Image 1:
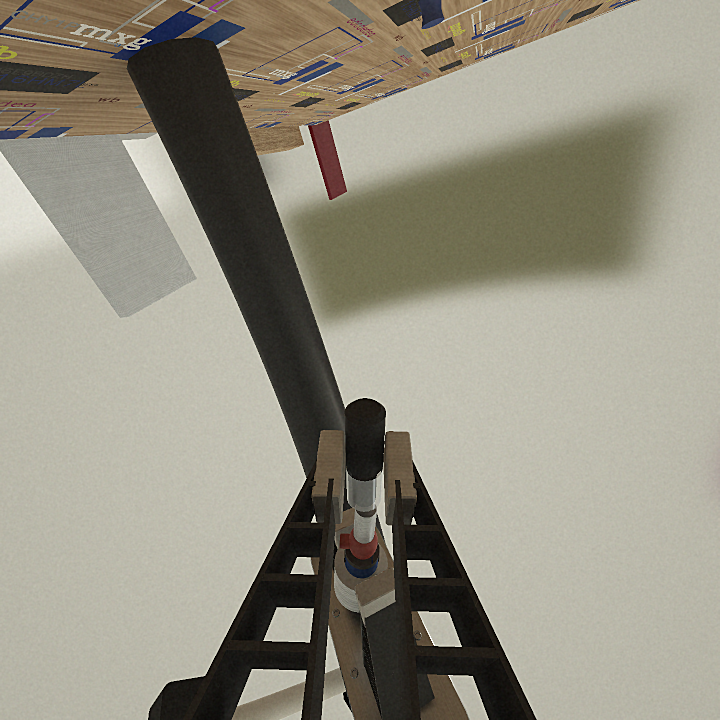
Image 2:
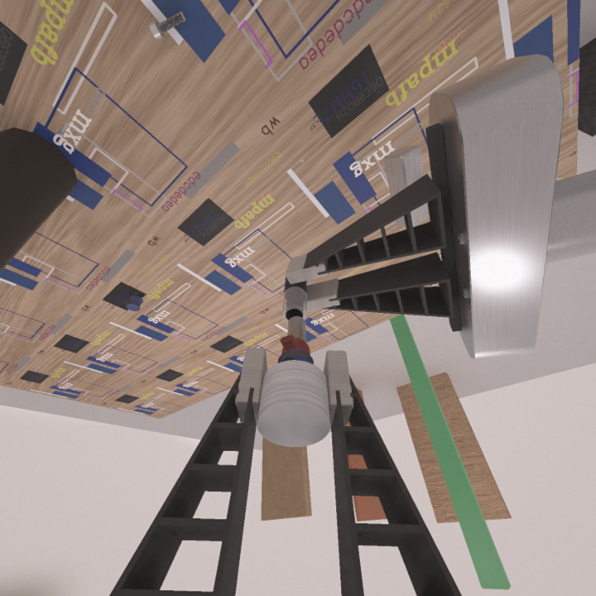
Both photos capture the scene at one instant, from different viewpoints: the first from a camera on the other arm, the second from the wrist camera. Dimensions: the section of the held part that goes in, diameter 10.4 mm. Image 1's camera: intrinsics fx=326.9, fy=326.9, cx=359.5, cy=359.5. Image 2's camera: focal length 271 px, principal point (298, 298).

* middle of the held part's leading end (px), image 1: (366, 508)
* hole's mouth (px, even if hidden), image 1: (364, 496)
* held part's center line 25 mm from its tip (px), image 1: (363, 540)
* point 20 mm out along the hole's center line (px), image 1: (363, 523)
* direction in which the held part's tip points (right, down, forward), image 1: [0.05, -0.87, -0.49]
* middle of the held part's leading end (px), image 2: (296, 322)
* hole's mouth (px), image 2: (294, 315)
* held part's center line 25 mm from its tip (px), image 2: (296, 352)
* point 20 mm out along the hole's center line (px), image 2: (293, 338)
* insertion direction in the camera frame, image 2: [0.02, -0.58, 0.82]
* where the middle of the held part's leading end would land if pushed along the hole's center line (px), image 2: (297, 316)
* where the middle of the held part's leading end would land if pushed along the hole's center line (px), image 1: (366, 499)
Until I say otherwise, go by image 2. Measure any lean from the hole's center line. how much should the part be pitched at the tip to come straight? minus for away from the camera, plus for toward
+3.0°
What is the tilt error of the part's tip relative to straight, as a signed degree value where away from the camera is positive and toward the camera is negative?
+3.0°
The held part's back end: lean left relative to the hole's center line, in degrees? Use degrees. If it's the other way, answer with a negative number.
-0.1
